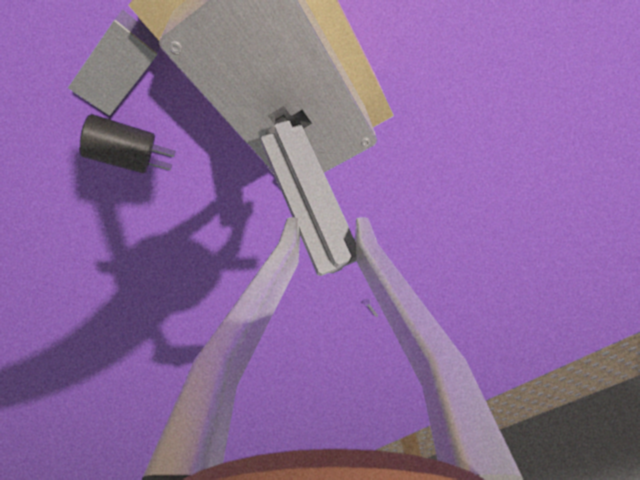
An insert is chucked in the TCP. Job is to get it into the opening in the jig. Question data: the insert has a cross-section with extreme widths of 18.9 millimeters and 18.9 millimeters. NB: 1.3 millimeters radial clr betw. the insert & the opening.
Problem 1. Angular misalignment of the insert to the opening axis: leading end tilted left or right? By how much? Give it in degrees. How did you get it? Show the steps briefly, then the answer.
Leading end at (280, 133)
50 mm back along its center line: (324, 233)
If it were straight, that would be at (285, 210)
The difference has a component of 38.7 px right
At about 2.6 px/mm, that's 38.7 / 2.6 = 14.9 mm
Its back end leans asin(14.9 / 50) = 17° that way, so its leading end points left
Answer: left, 17°
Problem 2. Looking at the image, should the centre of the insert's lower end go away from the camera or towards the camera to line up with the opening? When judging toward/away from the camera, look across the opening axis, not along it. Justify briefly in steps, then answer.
Leading end at (280, 133), opening at (288, 127)
Gap along the axis ≈ 13.3 mm
Pushed straight in, it lands at (279, 117)
Its miss has a component of 10.3 px towards the camera
Scale that way ≈ 1.89 px/mm
Offset = 10.3 / 1.89 = 5.4 mm
Answer: away
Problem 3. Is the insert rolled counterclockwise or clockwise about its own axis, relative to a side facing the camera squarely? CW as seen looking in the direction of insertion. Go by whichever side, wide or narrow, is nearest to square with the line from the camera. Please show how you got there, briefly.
Across its leading end, its midline runs from (262, 138) to (297, 128)
Square to the camera, that would run from (263, 141) to (297, 125)
So it's rolled about 14° clockwise
Answer: clockwise
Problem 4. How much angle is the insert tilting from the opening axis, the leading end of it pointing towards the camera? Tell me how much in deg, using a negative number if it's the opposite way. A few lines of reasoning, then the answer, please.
If it were straight, the insert would be seen about 32° from end-on
It's seen about 60° from end-on
Its back end leans 60 - 32 = 28° away from the camera, so its leading end points towards the camera
Answer: 28
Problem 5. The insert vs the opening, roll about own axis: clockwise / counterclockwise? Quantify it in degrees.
clockwise, 31°
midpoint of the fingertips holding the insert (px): (327, 229)
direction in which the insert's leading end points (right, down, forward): [-0.39, -0.89, 0.24]
